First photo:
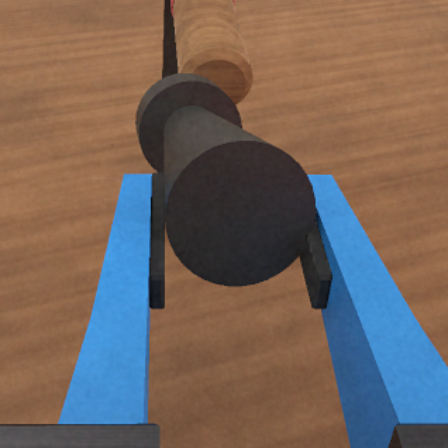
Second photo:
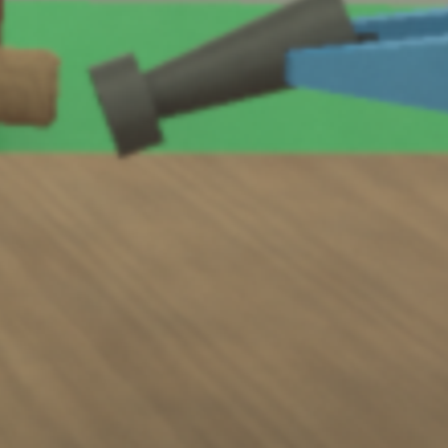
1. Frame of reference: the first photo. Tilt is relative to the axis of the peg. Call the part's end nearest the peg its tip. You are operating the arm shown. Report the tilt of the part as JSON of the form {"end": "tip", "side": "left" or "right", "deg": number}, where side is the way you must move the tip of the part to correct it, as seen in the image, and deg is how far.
{"end": "tip", "side": "right", "deg": 8}

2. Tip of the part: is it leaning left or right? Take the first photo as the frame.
Left.

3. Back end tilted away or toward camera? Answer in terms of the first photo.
toward

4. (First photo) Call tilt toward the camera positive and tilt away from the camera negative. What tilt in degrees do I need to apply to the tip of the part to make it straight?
+22°

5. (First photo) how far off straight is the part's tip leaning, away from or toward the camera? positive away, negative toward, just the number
+22°

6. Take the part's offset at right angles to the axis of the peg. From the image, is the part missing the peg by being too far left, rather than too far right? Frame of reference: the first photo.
Yes

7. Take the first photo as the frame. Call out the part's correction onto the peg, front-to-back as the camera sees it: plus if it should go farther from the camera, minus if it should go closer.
-1.7 mm

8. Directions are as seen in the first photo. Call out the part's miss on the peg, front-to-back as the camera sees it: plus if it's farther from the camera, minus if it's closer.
+1.7 mm
